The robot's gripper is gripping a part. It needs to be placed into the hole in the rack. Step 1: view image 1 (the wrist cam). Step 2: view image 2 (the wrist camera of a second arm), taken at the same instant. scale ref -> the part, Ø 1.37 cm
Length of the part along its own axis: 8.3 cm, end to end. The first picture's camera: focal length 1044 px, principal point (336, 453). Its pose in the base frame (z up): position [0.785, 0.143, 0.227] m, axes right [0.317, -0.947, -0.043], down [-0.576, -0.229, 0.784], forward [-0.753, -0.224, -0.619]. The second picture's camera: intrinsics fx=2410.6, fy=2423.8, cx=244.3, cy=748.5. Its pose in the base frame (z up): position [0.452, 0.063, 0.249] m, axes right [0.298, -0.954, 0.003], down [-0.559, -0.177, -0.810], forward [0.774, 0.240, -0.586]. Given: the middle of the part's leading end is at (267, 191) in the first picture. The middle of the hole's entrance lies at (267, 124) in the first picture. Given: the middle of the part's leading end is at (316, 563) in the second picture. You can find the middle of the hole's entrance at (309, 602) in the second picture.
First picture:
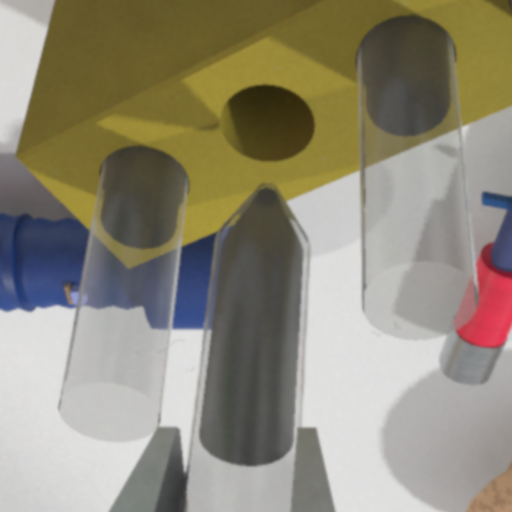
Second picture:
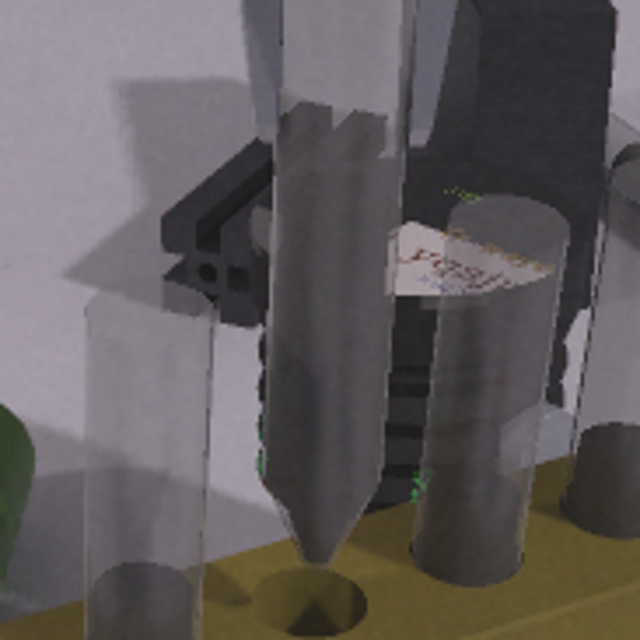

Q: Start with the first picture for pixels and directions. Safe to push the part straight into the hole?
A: No. Tilt the part's back end 3 degrees further from the camera, pivoting on its tip. Move the part 0.6 mm to the left and 4.8 mm nearer to the camera. Then push it straight in.
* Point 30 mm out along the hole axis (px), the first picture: (259, 270)
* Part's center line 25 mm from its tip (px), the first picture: (257, 312)
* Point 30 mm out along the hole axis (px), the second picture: (326, 390)
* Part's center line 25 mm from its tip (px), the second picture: (327, 374)
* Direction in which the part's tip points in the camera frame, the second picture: [-0.03, 0.79, 0.61]
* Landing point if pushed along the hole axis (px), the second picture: (311, 626)
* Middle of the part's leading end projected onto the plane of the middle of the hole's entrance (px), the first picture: (270, 150)

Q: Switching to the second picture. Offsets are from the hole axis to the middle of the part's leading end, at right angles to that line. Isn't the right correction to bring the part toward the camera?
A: No
